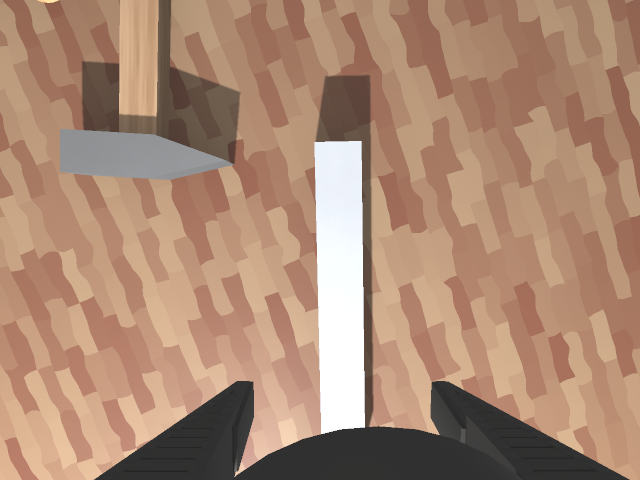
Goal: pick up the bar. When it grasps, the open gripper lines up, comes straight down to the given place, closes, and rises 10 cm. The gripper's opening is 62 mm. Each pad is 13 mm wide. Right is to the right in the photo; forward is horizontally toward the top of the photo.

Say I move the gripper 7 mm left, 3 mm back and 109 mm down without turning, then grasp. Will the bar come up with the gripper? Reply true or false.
true
